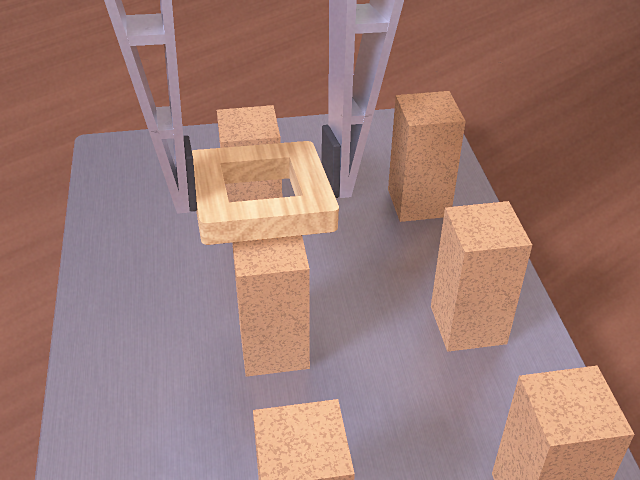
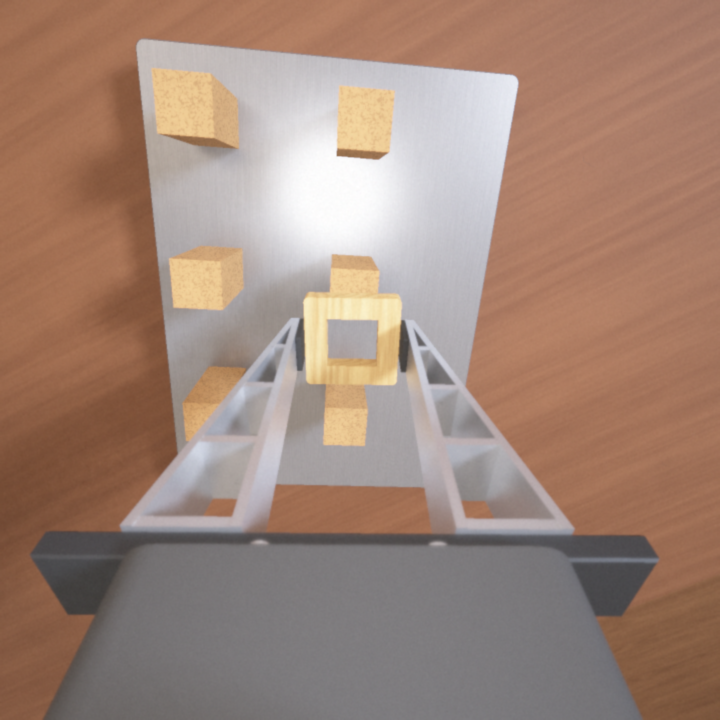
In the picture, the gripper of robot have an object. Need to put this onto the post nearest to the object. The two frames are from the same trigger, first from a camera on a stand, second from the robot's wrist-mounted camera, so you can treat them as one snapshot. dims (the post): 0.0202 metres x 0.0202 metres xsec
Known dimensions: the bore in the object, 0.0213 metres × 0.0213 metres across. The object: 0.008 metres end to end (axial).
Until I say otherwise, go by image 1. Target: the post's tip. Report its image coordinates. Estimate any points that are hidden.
(269, 248)

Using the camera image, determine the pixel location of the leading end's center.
(260, 200)

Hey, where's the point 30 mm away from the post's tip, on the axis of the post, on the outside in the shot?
(265, 163)

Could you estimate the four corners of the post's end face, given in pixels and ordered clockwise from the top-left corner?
(231, 229), (299, 222), (309, 269), (236, 276)

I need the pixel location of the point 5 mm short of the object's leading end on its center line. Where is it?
(260, 186)

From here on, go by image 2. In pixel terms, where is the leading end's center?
(352, 336)

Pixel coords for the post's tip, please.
(353, 293)

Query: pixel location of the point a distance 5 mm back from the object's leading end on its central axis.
(352, 340)

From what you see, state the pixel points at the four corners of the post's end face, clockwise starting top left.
(331, 268), (379, 271), (375, 317), (328, 315)

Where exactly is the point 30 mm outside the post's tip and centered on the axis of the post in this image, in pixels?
(357, 312)

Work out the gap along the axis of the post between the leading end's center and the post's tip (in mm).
3.4

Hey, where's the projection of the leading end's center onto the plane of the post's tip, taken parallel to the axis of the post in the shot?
(351, 333)

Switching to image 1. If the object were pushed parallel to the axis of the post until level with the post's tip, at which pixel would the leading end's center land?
(261, 209)

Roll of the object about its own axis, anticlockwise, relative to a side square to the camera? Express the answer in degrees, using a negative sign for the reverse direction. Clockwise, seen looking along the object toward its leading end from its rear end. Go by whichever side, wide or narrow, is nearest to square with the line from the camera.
8

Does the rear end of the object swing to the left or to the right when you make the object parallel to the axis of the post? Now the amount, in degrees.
2° left

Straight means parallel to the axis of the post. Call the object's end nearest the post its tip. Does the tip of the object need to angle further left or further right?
Further right

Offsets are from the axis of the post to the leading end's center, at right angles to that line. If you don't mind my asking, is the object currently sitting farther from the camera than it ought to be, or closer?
farther

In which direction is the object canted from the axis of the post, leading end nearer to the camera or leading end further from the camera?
Nearer

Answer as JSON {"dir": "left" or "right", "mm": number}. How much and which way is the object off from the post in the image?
{"dir": "left", "mm": 1.7}

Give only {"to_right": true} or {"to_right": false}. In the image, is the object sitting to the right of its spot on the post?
{"to_right": false}

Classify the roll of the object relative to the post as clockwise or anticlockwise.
Anticlockwise

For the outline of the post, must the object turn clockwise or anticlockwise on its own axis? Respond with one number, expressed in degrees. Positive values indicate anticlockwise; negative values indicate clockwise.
-3

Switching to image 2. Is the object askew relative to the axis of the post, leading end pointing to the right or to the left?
Right

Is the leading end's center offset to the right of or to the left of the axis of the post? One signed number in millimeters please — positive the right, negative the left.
-3.3

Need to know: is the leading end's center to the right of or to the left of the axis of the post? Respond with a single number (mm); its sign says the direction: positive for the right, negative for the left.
-3.3
